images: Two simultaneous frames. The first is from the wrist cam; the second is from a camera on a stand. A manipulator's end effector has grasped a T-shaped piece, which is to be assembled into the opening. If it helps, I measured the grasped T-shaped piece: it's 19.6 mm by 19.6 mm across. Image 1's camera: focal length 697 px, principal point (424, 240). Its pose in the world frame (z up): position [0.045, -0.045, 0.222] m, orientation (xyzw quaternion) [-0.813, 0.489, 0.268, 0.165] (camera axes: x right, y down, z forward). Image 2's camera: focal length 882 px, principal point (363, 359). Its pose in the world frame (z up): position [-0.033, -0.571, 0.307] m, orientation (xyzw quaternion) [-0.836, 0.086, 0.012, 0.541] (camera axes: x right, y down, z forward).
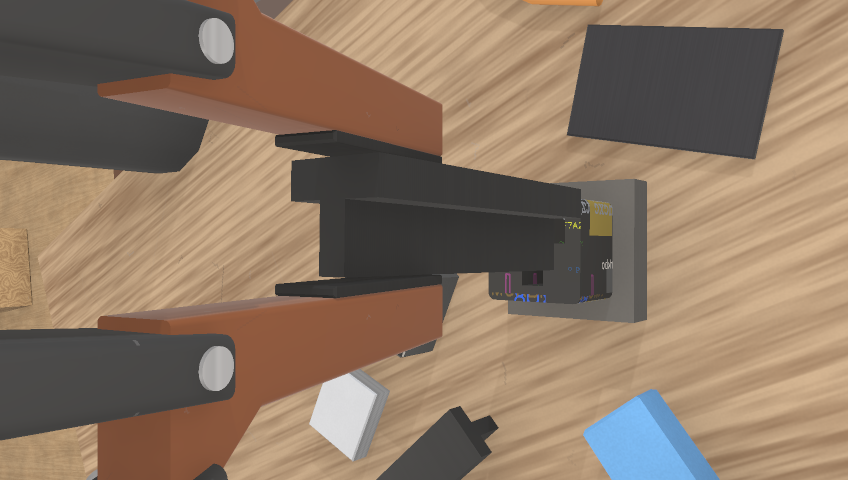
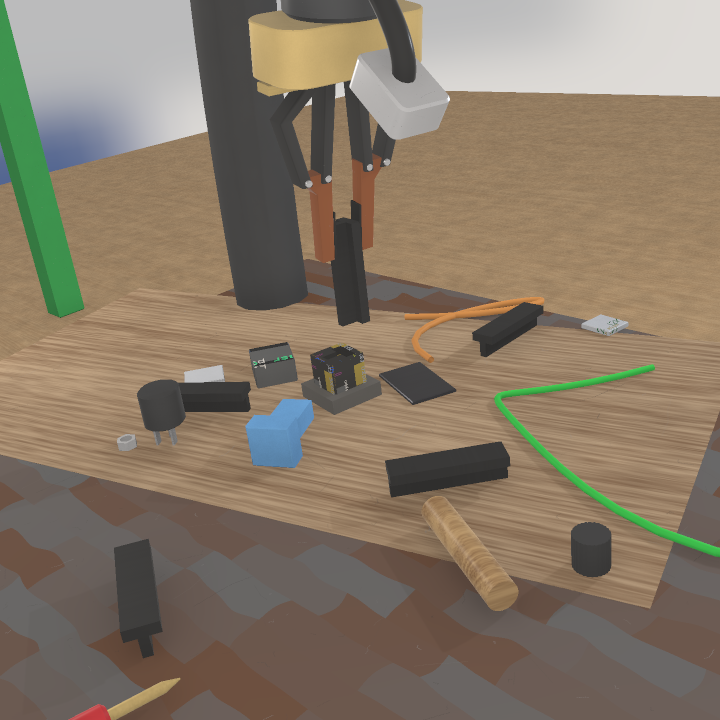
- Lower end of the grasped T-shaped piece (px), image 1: (543, 230)
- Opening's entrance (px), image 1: (532, 250)
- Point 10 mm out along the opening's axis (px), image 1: (515, 250)
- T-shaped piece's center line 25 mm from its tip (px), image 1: (491, 226)
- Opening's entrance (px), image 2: (336, 353)
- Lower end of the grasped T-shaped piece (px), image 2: (351, 321)
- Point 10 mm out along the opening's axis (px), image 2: (334, 341)
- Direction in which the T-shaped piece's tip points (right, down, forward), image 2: [0.10, 0.91, 0.41]
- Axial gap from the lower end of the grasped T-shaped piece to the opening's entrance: 30 mm
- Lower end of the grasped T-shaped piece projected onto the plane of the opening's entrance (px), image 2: (356, 358)
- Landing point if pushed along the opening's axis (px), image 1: (592, 232)
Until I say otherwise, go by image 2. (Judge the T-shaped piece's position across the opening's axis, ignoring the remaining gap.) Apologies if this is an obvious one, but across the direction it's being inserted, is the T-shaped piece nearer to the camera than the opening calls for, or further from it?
nearer
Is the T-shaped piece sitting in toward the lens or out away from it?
in
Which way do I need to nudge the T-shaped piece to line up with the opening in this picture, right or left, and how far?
Left, 14 mm
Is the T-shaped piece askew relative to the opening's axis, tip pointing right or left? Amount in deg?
1° left
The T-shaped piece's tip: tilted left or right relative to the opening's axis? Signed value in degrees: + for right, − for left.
-1
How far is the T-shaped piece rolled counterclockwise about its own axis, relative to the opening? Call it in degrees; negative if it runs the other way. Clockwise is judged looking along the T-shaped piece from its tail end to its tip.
0
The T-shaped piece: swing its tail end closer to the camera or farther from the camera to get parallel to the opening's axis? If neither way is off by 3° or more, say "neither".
neither
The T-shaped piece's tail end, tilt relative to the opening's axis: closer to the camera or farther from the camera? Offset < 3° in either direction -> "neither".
neither
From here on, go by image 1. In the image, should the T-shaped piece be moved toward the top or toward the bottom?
Bottom
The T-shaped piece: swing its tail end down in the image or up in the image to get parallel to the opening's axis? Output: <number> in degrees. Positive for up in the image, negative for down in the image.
-1
